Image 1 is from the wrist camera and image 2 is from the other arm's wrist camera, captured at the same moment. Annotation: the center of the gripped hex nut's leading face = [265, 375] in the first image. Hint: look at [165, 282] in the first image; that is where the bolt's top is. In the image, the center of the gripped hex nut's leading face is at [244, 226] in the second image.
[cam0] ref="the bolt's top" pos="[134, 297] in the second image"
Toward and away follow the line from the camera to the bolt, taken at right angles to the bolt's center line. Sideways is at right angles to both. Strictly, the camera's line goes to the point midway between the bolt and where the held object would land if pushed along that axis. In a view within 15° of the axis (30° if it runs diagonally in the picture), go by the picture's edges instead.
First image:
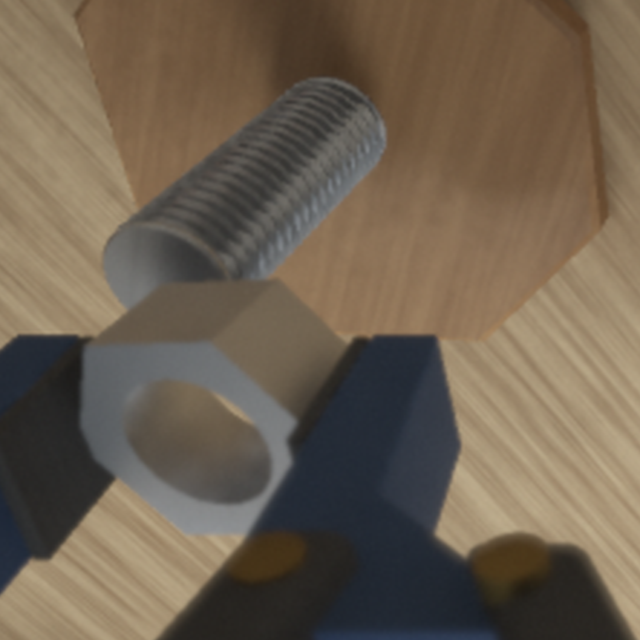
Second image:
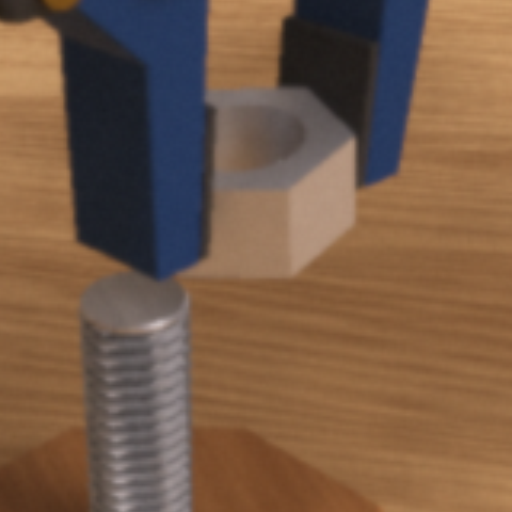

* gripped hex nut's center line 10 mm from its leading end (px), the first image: [198, 442]
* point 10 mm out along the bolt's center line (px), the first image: [101, 340]
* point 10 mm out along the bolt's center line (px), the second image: [131, 211]
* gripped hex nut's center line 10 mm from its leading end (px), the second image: [241, 138]
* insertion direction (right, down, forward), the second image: [0.07, 0.75, 0.65]
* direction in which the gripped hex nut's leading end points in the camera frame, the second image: [0.12, 0.71, 0.69]
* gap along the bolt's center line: 6 mm
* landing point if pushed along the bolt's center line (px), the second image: [243, 277]
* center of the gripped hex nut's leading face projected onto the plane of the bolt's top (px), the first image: [296, 339]
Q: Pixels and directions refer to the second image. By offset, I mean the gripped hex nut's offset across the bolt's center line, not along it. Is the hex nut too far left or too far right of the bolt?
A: right
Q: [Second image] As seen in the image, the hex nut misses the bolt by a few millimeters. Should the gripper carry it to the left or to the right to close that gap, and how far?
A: To the left, 11 mm
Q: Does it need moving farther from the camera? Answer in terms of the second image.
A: No.
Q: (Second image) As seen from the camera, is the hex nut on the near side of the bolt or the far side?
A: far
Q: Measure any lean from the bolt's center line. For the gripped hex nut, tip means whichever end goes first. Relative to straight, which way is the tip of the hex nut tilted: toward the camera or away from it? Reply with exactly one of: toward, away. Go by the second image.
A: away
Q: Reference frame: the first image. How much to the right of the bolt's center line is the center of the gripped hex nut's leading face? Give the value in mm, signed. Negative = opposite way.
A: +11
